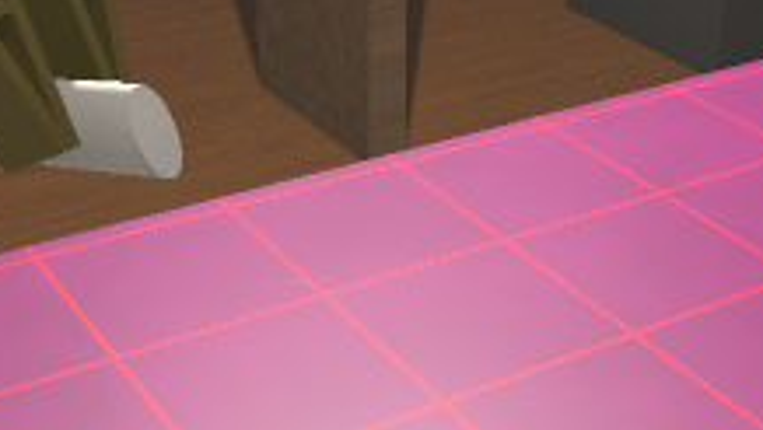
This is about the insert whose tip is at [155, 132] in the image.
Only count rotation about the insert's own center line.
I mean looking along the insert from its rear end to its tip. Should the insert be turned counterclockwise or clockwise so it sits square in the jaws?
counterclockwise
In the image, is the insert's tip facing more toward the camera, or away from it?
toward
